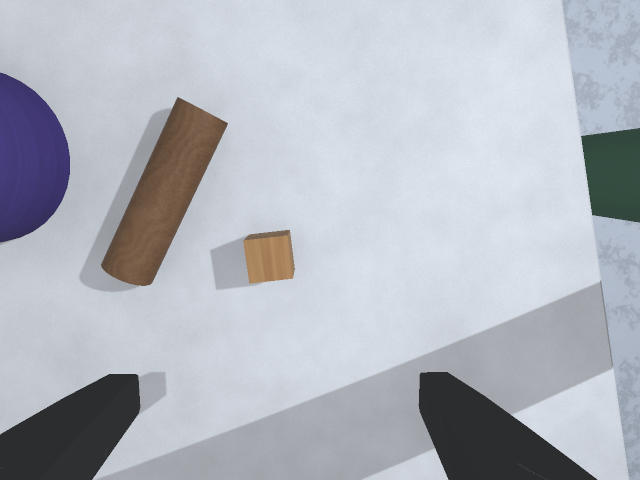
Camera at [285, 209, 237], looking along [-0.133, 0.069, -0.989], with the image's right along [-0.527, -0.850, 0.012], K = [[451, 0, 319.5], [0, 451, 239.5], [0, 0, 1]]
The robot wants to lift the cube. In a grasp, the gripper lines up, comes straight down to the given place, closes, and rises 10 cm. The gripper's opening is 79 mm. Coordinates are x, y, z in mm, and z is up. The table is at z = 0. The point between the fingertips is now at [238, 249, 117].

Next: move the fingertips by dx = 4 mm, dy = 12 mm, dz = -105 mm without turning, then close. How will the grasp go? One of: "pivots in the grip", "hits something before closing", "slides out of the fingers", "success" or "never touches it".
never touches it
